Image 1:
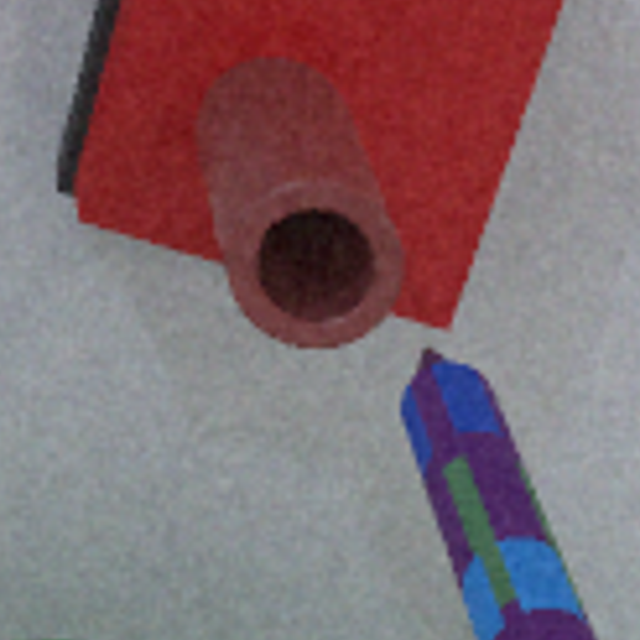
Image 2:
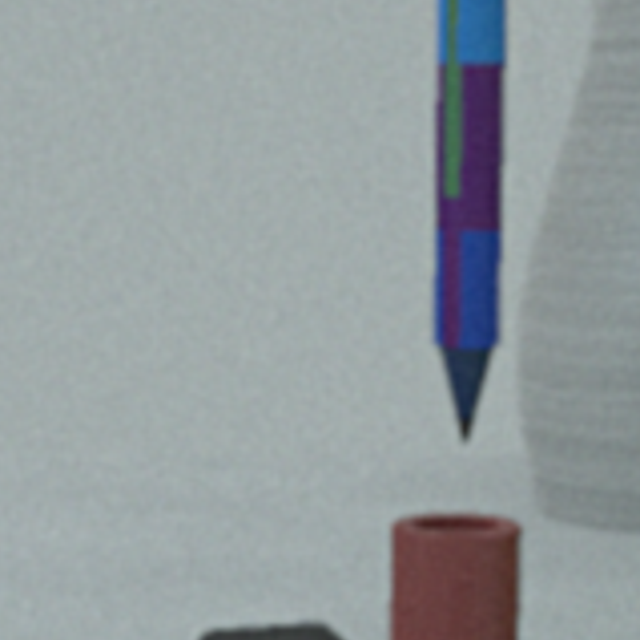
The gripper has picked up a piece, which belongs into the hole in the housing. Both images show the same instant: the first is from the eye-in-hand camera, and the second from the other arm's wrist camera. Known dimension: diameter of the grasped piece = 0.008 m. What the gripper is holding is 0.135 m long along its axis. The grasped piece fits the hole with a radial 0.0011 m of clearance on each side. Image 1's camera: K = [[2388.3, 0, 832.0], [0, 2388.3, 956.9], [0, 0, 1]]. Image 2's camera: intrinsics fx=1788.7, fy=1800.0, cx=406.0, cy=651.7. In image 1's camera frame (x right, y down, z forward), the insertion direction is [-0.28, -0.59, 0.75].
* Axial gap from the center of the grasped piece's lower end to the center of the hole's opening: 7.9 mm

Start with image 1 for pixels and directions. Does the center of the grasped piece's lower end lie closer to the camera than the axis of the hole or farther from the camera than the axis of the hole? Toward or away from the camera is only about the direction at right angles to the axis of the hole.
Farther
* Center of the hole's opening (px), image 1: (316, 268)
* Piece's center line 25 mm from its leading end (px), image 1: (475, 479)
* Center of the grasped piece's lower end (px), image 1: (427, 351)

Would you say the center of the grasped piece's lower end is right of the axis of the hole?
Yes

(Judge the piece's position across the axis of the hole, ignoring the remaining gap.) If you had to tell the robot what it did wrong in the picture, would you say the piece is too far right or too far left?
I'd say it's too far right.
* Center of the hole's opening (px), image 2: (456, 523)
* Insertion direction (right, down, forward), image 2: [-0.01, 0.97, 0.25]
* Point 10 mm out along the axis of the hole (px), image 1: (330, 312)
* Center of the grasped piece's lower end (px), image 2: (465, 443)
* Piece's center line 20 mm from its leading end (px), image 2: (467, 270)
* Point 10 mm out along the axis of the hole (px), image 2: (457, 436)
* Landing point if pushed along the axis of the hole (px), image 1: (413, 315)
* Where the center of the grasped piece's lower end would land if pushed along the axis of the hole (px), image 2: (464, 509)
